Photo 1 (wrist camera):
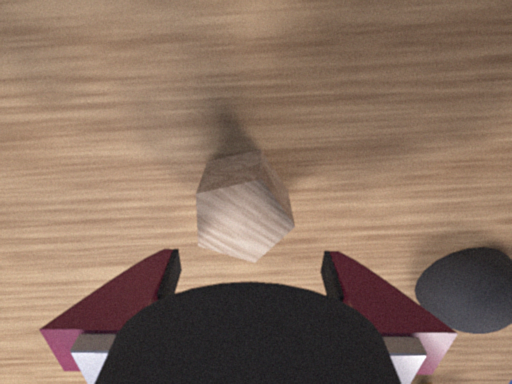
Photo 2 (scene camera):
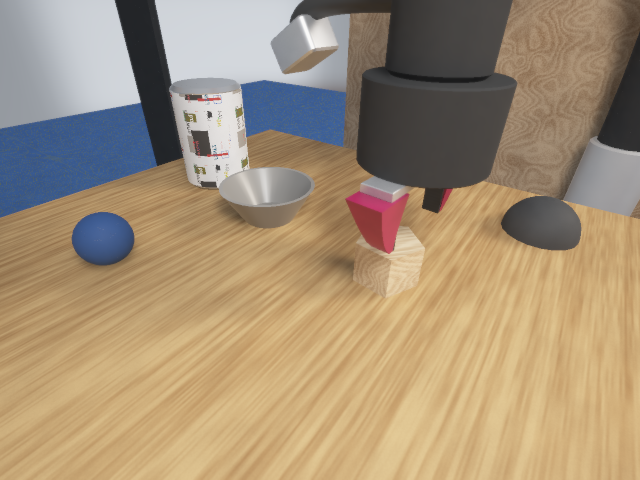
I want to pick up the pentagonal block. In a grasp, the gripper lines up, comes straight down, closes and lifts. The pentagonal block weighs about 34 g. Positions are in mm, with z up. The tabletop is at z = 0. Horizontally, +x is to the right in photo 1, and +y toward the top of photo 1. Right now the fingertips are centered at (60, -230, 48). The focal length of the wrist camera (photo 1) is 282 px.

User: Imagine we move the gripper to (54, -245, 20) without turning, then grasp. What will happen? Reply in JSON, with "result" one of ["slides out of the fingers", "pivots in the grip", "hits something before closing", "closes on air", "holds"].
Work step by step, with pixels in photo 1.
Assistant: Open fingertips: (186, 243) and (299, 244)
Their height above the table: 20 mm
Way in: clear.
The fingers overlap it by 15 mm from their tips.
They meet a corner or a slope.
That's too steep for friction to hold.
Answer: {"result": "slides out of the fingers"}

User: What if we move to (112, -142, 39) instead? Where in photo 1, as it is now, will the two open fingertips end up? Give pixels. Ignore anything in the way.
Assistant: (309, 39) and (505, 43)

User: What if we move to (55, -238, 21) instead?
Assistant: (184, 234) and (301, 235)

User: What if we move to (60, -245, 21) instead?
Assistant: (194, 245) and (309, 246)
